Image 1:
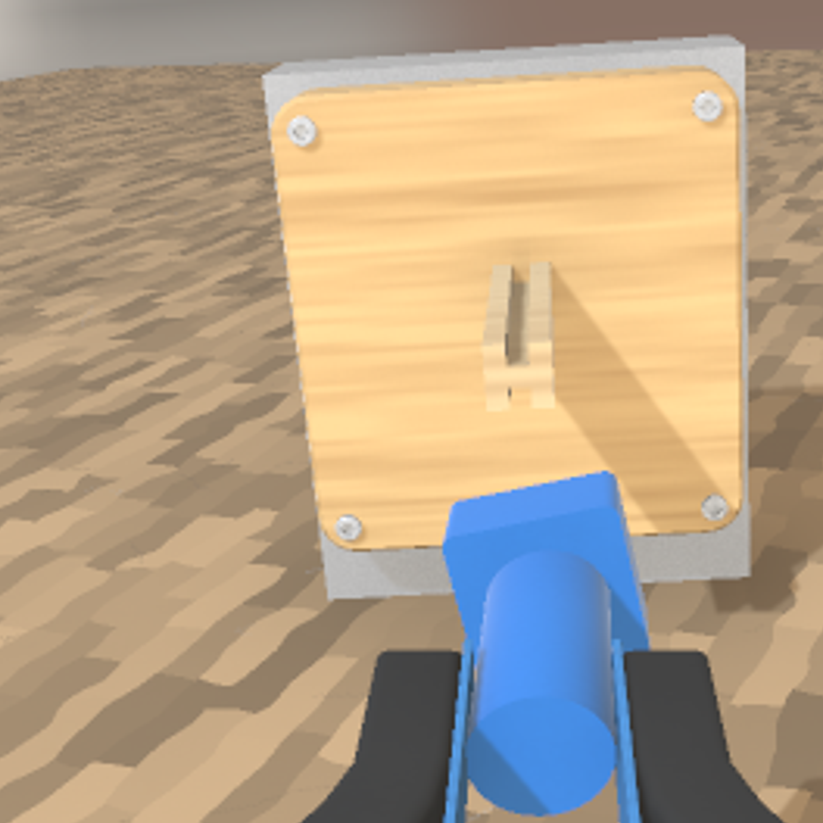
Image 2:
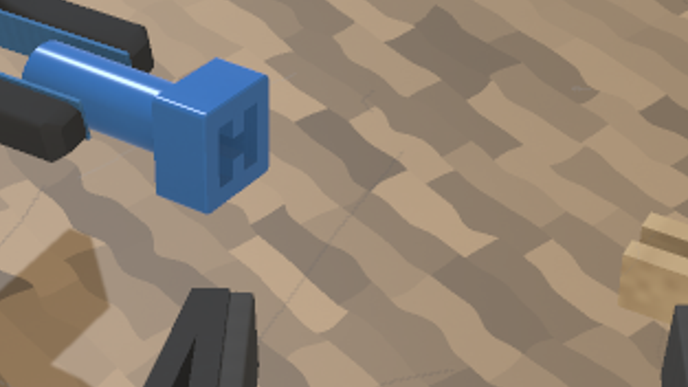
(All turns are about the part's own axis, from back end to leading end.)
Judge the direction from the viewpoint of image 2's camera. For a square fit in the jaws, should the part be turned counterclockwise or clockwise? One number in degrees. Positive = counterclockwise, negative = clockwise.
13
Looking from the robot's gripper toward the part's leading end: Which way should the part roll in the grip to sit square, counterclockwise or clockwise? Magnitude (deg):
13 deg clockwise
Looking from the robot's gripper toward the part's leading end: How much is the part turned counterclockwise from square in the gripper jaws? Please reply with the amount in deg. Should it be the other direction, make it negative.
13
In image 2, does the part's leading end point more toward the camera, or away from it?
toward
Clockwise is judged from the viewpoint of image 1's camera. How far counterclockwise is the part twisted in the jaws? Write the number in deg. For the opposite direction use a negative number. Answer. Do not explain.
13
